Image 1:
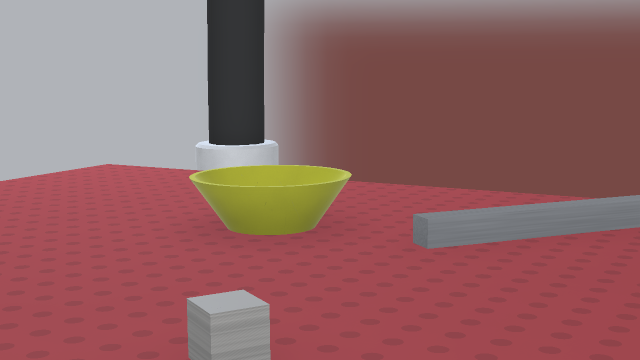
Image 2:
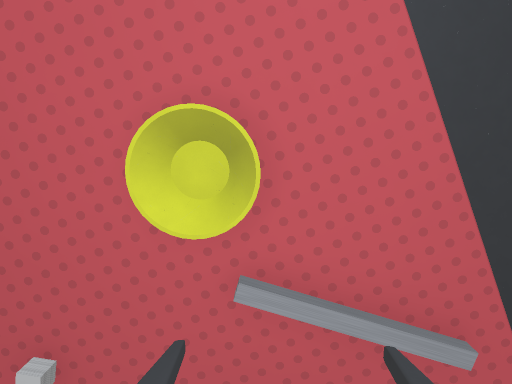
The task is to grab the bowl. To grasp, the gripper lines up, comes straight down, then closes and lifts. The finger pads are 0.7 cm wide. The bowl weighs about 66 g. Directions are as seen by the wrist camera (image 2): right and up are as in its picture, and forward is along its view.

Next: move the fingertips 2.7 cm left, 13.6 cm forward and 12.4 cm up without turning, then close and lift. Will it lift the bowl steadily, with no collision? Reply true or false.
false
